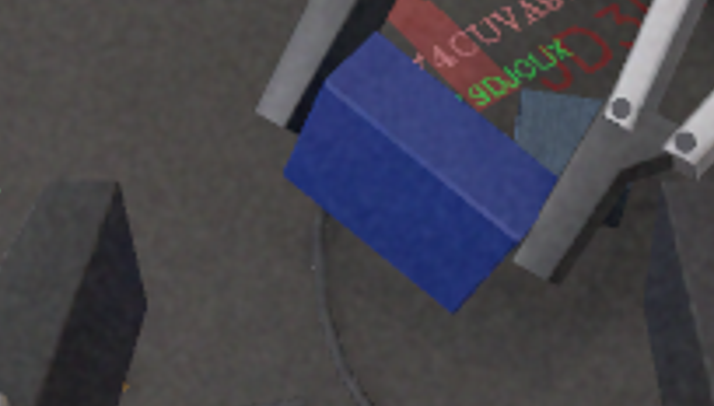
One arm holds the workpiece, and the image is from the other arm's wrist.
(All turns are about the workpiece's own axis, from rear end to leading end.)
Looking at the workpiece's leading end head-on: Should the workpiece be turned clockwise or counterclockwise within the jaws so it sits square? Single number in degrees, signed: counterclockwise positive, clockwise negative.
+15.4
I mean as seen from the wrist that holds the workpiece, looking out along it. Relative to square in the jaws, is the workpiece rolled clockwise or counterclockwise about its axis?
counterclockwise
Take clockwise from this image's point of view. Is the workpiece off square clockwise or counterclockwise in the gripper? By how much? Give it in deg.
15.4° clockwise
